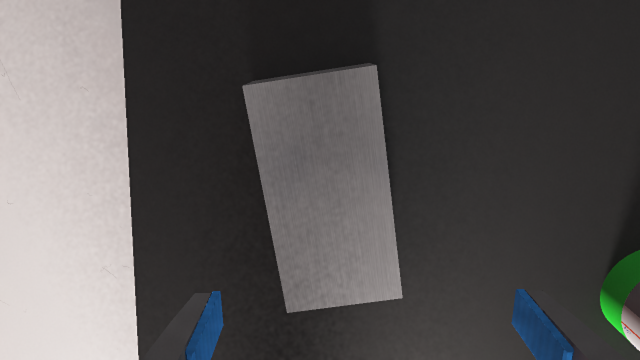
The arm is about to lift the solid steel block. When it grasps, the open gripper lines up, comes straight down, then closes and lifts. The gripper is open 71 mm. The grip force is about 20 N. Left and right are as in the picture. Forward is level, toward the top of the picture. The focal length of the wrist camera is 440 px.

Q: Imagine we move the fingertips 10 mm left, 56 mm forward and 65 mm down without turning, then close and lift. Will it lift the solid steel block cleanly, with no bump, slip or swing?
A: No

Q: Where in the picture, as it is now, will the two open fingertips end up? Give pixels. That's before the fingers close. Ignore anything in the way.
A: (225, 63) and (428, 60)

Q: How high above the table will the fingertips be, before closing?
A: 17 mm
